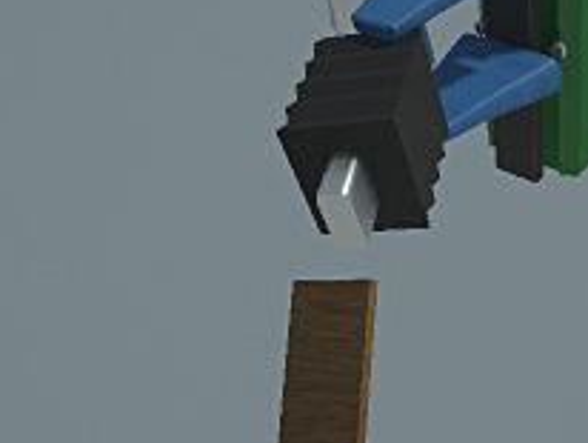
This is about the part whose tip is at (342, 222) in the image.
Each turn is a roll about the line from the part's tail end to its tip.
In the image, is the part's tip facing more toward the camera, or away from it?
toward
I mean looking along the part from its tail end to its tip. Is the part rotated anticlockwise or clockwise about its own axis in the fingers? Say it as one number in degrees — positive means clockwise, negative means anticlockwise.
+8
